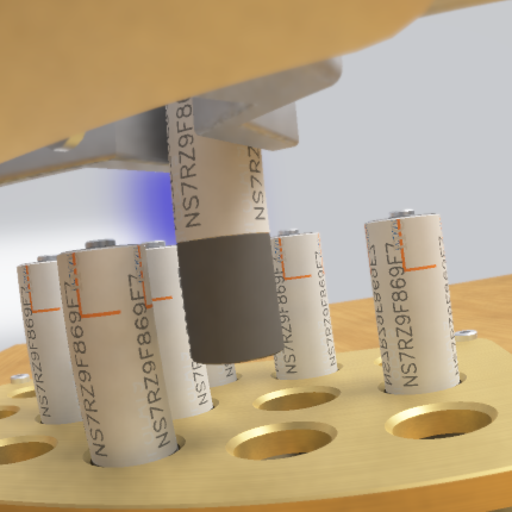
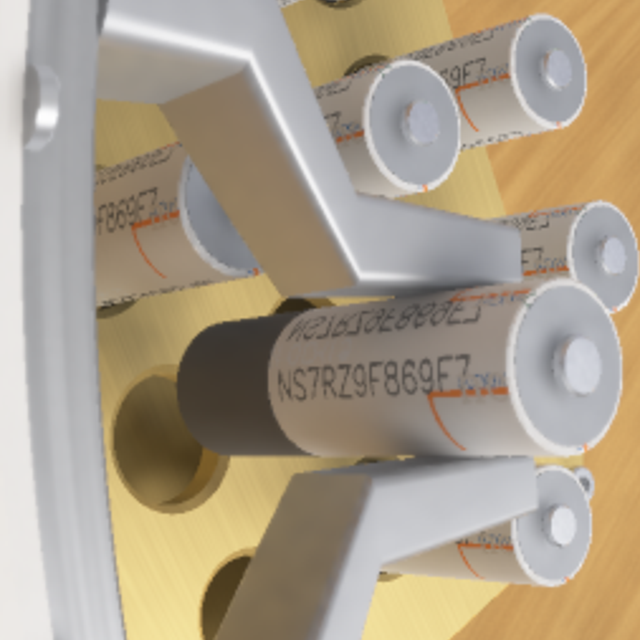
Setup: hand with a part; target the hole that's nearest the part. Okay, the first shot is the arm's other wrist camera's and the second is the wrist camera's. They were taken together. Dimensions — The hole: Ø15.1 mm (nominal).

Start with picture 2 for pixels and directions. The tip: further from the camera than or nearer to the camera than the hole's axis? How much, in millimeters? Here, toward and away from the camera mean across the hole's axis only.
0.0 mm
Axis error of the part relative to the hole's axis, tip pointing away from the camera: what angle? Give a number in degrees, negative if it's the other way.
0
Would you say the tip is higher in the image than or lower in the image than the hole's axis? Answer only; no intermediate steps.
Higher
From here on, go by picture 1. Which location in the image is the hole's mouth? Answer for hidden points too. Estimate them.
(281, 439)
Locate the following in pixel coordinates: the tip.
(238, 355)
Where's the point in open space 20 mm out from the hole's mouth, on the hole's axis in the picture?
(260, 308)
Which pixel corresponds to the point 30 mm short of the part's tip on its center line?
(215, 157)
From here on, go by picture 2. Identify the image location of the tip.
(229, 388)
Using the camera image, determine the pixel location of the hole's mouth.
(172, 439)
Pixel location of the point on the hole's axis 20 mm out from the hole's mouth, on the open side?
(266, 437)
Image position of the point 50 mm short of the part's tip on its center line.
(570, 366)
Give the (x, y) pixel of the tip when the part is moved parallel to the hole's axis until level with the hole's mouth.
(170, 392)
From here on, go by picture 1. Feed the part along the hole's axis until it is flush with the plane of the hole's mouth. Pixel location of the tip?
(252, 437)
